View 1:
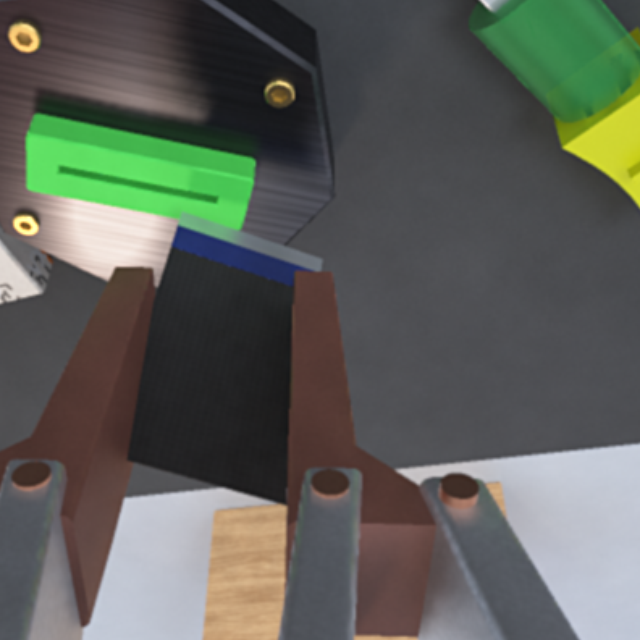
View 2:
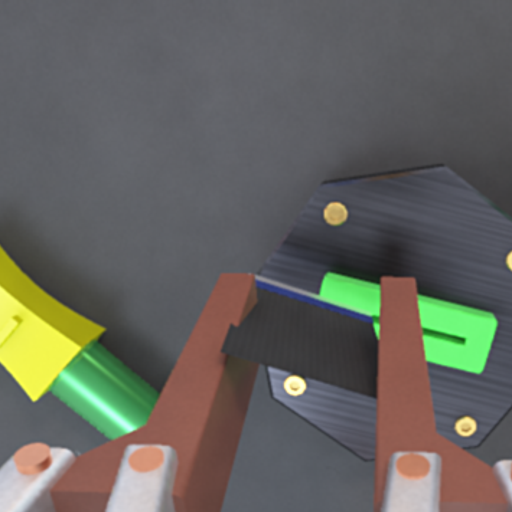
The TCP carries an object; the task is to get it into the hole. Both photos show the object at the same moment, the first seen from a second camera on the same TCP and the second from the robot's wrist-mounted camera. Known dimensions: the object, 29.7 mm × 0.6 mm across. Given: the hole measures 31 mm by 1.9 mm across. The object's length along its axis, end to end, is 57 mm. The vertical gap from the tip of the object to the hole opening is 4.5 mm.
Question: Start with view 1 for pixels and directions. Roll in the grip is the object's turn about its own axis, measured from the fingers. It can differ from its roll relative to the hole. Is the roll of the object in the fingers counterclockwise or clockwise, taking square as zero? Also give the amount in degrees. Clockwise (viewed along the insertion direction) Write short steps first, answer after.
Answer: Across its tip, its midline runs from (184, 213) to (319, 259)
Square in the fingers, that would run from (183, 230) to (323, 243)
So it's rolled about 18° clockwise
So: 18° clockwise
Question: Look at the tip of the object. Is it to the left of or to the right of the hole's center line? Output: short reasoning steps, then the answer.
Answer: Tip at (252, 236), hole at (139, 185)
Gap along the axis ≈ 4.5 mm
Pushed straight in, it lands at (254, 221)
Its miss has a component of 118.8 px right
Scale that way ≈ 5.05 px/mm
Offset = 118.8 / 5.05 = 23.5 mm
So: Right
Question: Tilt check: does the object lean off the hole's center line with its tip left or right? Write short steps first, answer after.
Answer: Tip at (252, 236)
50 mm back along its center line: (206, 444)
If it were straight, that would be at (236, 449)
The difference has a component of 31.3 px left
At about 6.19 px/mm, that's 31.3 / 6.19 = 5.1 mm
Its tail end leans asin(5.1 / 50) = 6° that way, so its tip points right
So: Right
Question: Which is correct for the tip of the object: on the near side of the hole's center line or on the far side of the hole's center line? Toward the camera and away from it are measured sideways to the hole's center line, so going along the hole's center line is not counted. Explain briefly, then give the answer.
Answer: View 1: tip at (252, 236), hole at (139, 185)
View 2: tip at (310, 293), hole at (404, 326)
Let g be the gap along the axis, d the offset away from view 1's camera, and s the offset to the right in view 1
s ≈ 23.5 mm
In view 1 it looks 4.4 mm out along the axis: 0.66 g + 0.75 d - 0.08 s = 4.4
In view 2 it looks -9.5 mm out along the axis: 0.26 g - 0.92 d - 0.28 s = -9.5
Solving: g = 4.5 mm, d = 4.4 mm
So: Far side
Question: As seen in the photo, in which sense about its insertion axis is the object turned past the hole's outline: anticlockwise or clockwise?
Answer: clockwise
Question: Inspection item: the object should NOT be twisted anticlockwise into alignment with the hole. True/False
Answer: False
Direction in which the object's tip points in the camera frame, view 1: [0.13, -0.76, 0.64]
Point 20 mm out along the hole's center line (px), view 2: (406, 350)
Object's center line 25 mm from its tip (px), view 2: (310, 323)
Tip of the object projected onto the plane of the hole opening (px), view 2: (312, 289)
